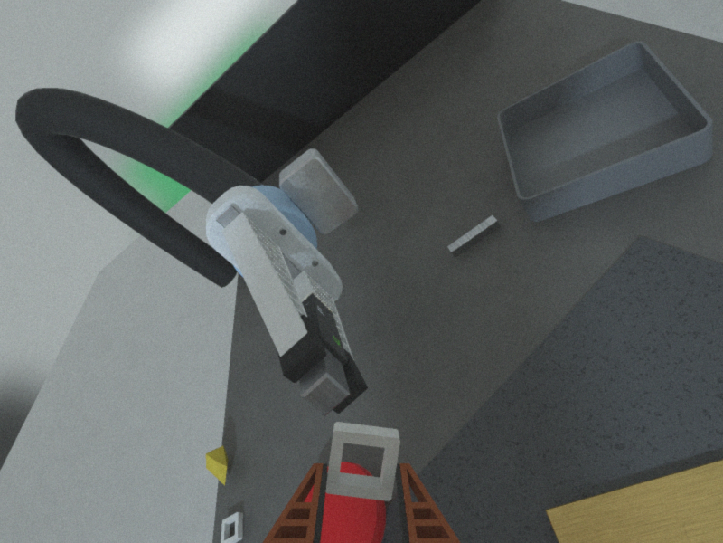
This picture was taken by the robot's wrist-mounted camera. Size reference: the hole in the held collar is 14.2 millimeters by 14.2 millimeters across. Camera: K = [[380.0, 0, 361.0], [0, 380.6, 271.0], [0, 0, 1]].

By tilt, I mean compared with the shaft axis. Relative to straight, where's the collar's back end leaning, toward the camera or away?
It's leaning toward the camera.

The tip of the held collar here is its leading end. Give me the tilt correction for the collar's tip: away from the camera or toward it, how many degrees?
Toward the camera, 10°

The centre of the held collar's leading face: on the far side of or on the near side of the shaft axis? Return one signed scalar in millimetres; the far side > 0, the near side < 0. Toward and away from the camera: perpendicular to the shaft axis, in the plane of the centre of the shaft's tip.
+11

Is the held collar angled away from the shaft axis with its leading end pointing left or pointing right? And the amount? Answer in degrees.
8° right

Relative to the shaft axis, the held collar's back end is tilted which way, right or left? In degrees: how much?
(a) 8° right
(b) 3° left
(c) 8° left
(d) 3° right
c

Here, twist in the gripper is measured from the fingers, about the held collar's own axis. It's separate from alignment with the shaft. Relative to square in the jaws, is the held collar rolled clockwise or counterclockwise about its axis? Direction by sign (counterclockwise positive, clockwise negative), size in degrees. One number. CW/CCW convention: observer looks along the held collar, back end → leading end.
-8

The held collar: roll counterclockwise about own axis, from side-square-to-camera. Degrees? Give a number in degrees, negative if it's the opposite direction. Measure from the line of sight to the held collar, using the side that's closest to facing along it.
-9
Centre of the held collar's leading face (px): (362, 455)
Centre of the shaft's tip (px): (325, 396)
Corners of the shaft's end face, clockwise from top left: (304, 397), (326, 377), (346, 395), (324, 415)
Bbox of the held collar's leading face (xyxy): [326, 420, 398, 489]
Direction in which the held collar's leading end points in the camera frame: [-0.01, -0.10, 1.00]
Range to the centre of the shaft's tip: 15.4 cm

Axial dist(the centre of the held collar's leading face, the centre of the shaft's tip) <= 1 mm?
No
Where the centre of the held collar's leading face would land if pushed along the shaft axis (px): (351, 415)
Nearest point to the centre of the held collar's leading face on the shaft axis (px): (332, 434)
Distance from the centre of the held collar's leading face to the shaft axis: 14 mm
